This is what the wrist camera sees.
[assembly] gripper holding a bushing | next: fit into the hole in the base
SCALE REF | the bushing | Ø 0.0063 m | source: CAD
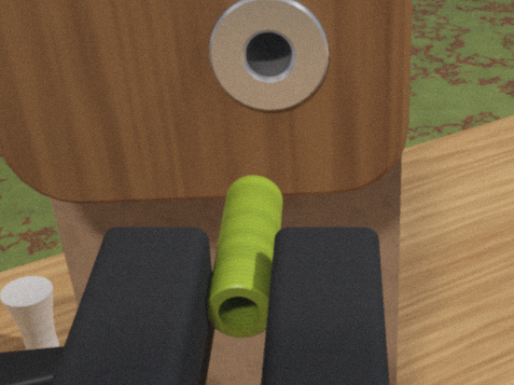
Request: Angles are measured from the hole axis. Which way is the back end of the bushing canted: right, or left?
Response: It's canted left.
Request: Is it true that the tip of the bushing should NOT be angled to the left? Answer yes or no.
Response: no
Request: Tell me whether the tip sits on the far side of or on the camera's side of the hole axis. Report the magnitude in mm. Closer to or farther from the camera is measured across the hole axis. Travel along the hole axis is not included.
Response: Camera's side, 1 mm
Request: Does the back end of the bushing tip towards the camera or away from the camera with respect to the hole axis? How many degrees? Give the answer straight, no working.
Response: 0.0 degrees
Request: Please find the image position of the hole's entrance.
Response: (268, 56)
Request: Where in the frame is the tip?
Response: (254, 200)
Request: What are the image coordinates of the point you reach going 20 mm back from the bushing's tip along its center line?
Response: (240, 308)
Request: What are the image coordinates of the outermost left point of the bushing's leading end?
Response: (226, 197)
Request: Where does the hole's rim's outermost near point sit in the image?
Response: (270, 33)
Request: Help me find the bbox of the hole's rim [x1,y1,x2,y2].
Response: [245, 33, 292, 78]
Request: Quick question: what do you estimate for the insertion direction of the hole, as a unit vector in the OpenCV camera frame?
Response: [-0.03, -0.62, 0.78]
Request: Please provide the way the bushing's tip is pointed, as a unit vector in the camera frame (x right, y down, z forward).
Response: [0.00, -0.62, 0.79]
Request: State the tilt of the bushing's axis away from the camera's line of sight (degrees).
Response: 31.0 degrees
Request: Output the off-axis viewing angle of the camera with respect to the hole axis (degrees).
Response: 22.2 degrees
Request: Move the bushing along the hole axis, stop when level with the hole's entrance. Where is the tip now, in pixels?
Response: (264, 50)
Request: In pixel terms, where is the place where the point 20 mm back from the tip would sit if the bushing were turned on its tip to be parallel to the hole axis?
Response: (247, 309)
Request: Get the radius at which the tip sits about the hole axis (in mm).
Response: 1 mm
